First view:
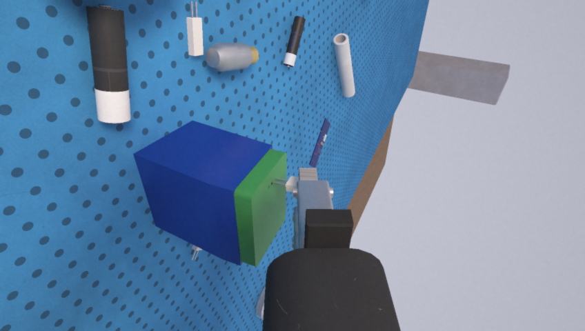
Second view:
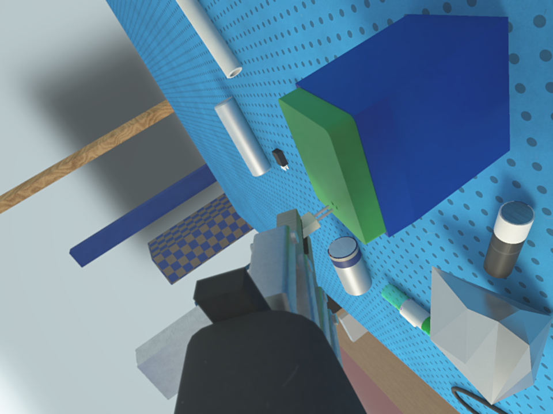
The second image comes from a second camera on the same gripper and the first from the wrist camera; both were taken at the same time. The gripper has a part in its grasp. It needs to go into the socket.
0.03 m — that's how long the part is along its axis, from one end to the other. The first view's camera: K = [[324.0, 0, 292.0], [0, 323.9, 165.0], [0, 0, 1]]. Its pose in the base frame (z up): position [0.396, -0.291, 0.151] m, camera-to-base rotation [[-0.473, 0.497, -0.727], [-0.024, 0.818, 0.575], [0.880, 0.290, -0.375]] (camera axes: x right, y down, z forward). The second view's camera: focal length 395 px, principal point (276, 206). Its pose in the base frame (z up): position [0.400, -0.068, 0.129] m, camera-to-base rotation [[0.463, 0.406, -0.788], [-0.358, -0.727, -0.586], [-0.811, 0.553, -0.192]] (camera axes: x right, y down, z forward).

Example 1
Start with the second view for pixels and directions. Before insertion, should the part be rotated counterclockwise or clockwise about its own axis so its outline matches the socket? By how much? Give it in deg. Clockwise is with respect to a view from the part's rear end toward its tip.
Unclear from this view: somewhere between 12° clockwise and 17° counterclockwise. A closer look or another angle would help.

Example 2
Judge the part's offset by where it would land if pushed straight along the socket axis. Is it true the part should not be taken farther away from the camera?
Yes

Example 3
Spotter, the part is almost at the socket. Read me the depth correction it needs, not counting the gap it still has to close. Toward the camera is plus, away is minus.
+3 mm
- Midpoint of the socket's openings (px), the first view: (270, 185)
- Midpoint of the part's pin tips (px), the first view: (273, 180)
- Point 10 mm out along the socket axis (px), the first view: (287, 189)
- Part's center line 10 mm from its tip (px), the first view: (290, 183)
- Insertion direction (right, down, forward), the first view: [-0.93, -0.23, 0.29]
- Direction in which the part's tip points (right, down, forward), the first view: [-0.93, -0.15, 0.34]
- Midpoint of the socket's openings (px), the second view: (334, 205)
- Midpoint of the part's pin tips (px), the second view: (330, 207)
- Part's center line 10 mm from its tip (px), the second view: (312, 220)
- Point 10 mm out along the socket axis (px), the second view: (314, 217)
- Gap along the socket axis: 1 mm
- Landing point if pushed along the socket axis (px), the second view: (333, 206)
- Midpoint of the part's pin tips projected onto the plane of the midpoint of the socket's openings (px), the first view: (272, 180)

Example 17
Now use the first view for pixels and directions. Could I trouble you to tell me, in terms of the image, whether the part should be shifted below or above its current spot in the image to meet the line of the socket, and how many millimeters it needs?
Below, 3 mm

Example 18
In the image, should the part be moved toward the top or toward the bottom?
Bottom

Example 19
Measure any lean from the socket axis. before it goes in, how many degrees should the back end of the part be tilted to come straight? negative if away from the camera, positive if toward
-3°

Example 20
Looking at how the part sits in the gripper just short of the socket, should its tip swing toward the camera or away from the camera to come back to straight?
Its tip should swing 3° toward the camera.
